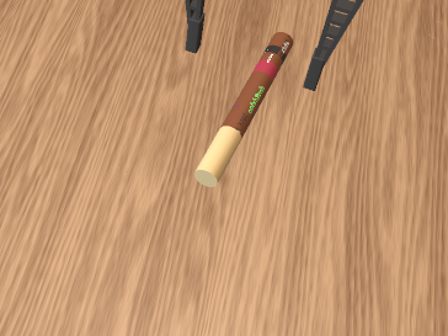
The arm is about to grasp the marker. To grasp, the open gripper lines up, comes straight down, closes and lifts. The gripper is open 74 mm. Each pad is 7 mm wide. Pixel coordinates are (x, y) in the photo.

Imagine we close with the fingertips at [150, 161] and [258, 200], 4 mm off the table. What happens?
It's held firmly, and lifts cleanly.
